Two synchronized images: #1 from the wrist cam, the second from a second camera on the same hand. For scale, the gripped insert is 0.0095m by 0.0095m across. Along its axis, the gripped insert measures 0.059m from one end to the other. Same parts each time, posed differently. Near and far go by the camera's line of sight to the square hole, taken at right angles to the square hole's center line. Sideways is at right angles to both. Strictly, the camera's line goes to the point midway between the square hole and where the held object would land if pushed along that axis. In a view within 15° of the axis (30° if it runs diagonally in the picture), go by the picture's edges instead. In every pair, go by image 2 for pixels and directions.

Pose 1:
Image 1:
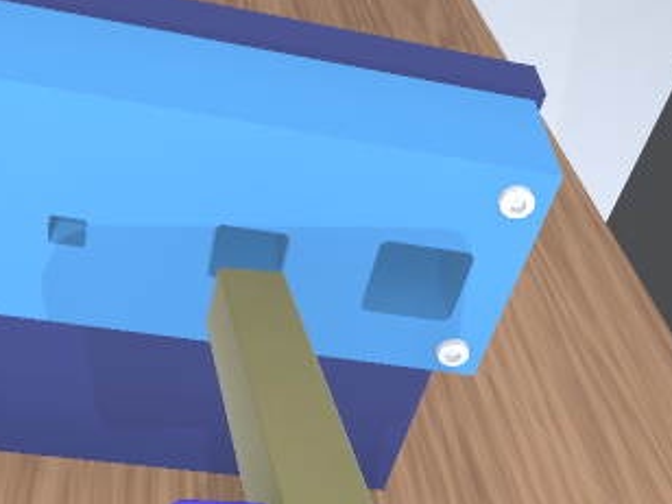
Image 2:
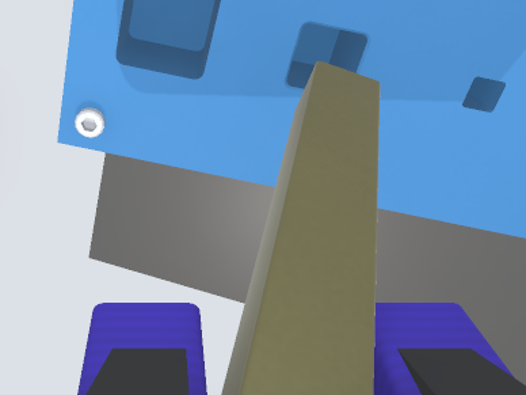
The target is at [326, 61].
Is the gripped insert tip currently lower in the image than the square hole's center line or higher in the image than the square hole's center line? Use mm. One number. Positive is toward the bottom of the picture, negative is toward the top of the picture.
+2.3
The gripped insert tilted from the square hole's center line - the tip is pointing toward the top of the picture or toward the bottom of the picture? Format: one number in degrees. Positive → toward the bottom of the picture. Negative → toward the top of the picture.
-9.1
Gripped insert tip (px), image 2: [335, 98]
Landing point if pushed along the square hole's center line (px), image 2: [322, 75]

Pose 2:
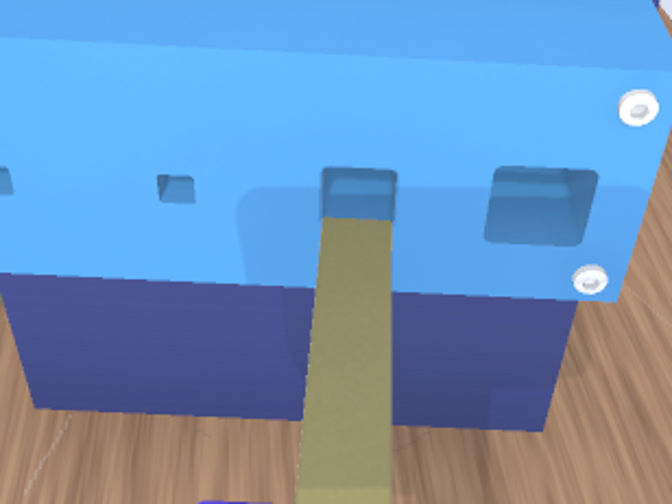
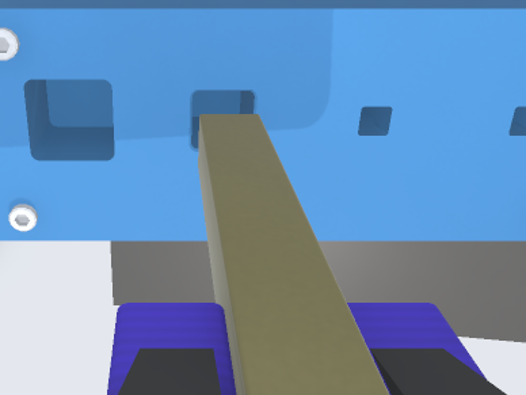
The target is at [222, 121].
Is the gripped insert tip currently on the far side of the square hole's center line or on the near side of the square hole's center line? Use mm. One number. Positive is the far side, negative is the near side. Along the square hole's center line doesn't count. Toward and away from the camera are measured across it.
0.0
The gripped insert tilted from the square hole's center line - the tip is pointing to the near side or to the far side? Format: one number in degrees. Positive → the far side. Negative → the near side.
0.0
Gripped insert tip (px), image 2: [228, 142]
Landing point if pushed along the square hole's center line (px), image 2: [222, 121]

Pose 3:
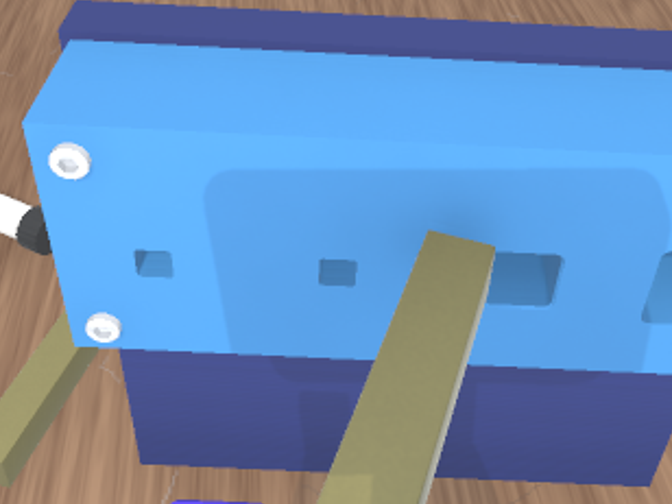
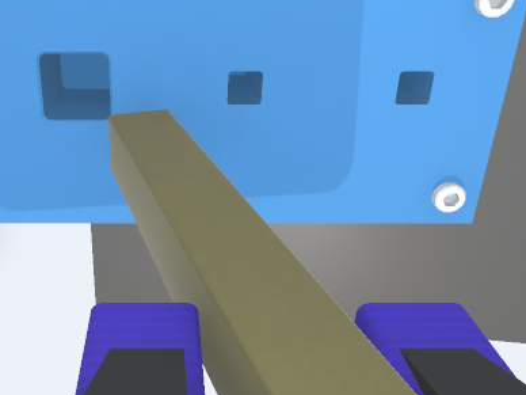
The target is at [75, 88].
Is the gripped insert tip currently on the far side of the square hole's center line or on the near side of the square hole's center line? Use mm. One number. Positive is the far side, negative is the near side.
+3.8
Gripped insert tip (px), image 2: [139, 140]
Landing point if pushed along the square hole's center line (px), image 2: [140, 131]

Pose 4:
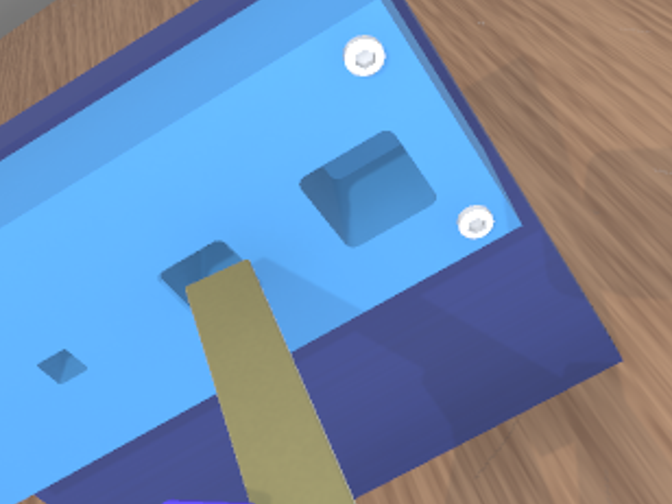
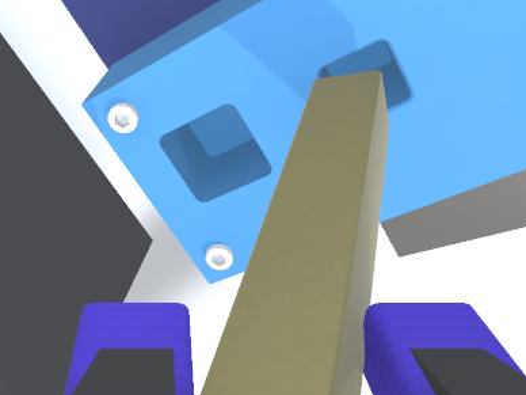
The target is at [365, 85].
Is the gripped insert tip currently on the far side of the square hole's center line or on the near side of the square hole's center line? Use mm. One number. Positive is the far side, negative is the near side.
+0.1
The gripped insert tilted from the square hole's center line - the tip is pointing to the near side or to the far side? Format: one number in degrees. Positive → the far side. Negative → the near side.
-0.7
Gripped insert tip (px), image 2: [351, 103]
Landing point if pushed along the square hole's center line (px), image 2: [348, 91]

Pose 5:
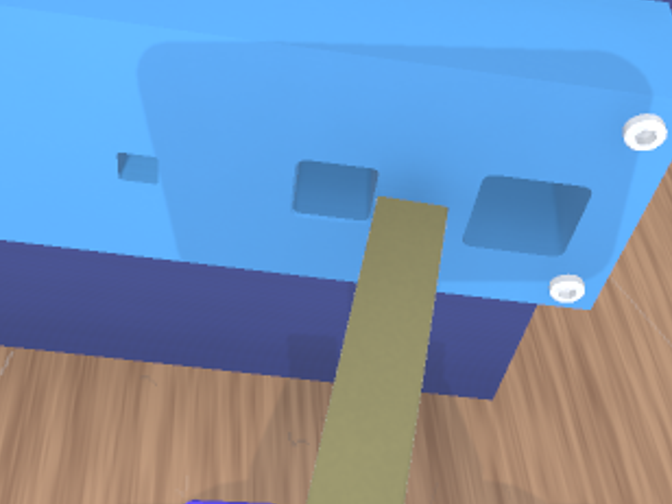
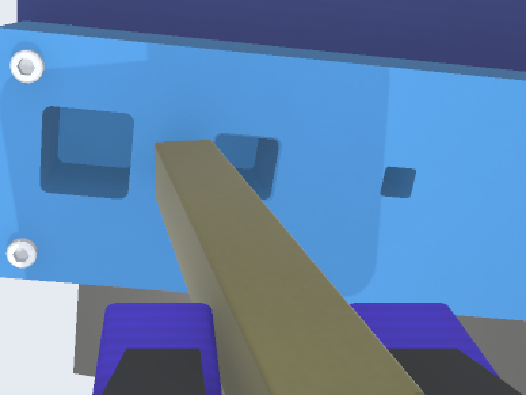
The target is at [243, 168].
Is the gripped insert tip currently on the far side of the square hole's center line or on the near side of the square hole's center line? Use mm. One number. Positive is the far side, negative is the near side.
-4.4
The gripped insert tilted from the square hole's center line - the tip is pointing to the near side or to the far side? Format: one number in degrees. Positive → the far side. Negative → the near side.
-3.2
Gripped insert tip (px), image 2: [183, 168]
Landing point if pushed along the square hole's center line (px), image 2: [182, 162]

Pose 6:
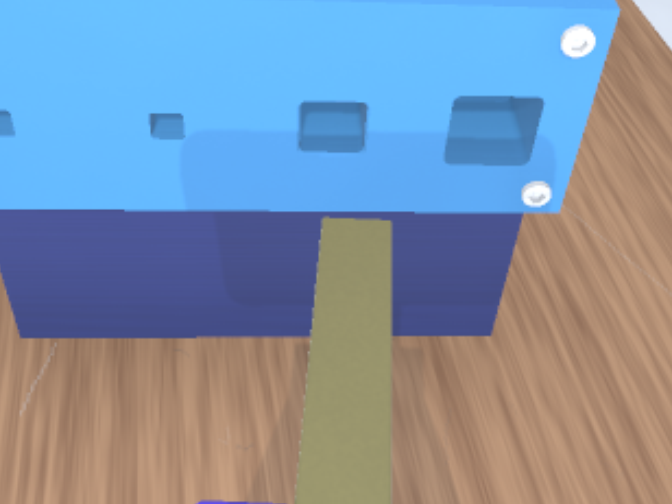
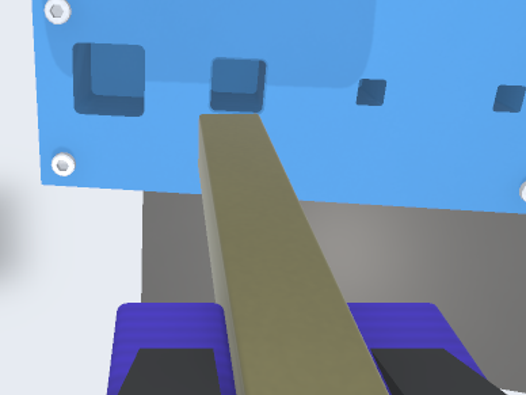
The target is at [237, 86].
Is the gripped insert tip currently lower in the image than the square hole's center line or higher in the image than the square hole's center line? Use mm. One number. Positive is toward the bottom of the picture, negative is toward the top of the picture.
+2.9
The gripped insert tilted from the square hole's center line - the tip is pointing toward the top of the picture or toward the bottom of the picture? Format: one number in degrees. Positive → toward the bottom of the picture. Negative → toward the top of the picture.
-3.9
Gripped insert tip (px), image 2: [228, 142]
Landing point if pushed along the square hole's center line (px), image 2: [225, 100]
